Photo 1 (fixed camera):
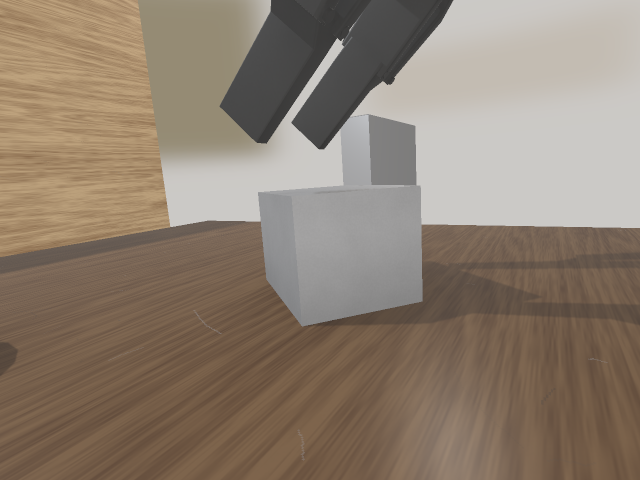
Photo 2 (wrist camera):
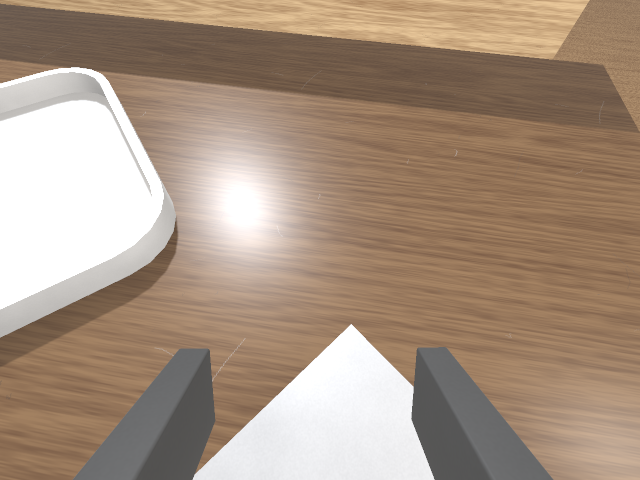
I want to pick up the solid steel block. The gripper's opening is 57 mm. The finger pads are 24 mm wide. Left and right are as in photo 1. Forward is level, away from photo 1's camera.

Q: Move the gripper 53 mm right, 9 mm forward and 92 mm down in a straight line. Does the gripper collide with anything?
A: Yes.
